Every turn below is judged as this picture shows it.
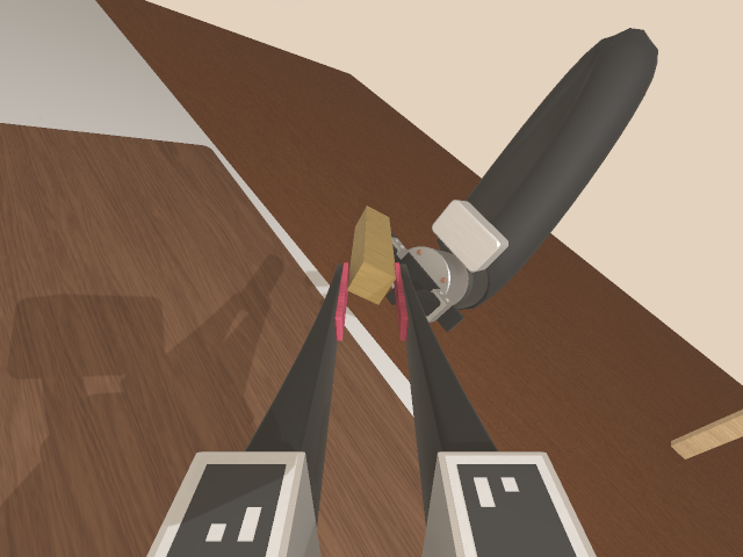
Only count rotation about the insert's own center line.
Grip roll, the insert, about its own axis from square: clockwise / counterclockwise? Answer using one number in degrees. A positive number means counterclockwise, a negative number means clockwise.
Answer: -28
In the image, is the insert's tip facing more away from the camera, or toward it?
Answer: away
